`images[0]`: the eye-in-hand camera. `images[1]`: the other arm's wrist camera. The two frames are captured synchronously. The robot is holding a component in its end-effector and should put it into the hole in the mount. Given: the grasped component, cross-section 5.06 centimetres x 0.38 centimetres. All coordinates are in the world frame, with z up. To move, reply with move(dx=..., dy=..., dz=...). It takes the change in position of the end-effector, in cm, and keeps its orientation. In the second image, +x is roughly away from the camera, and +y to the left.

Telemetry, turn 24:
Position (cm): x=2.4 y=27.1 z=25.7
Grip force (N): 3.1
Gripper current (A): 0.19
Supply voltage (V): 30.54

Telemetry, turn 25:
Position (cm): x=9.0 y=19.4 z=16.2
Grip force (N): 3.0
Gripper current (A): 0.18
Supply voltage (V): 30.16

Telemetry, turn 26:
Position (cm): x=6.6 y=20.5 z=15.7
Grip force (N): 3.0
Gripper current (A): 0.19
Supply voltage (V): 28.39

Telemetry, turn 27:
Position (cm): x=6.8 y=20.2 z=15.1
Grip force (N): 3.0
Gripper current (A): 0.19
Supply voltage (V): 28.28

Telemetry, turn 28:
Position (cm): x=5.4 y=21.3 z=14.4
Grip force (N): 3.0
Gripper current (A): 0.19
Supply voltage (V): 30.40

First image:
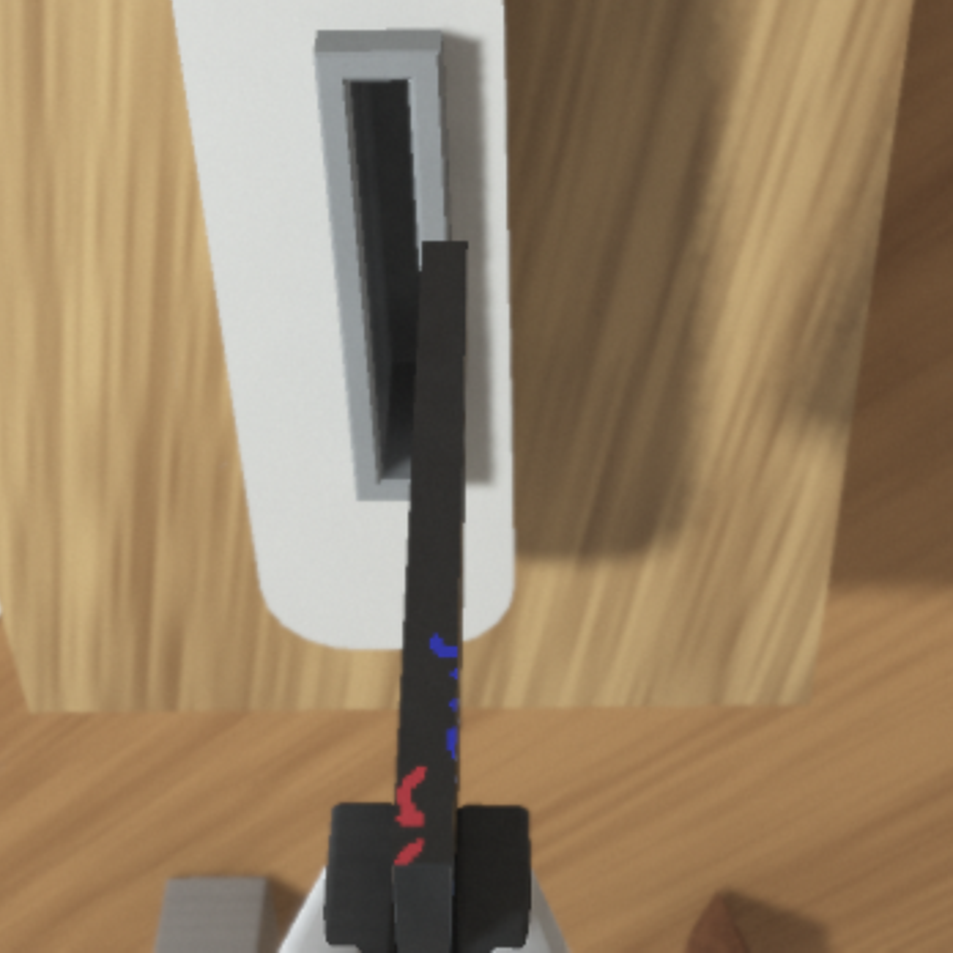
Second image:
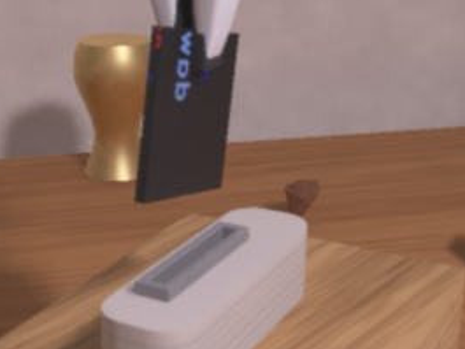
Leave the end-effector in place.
move(dx=0.0, dy=0.0, dz=0.0)

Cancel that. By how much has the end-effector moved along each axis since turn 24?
x=3.0 y=-5.8 z=-11.3
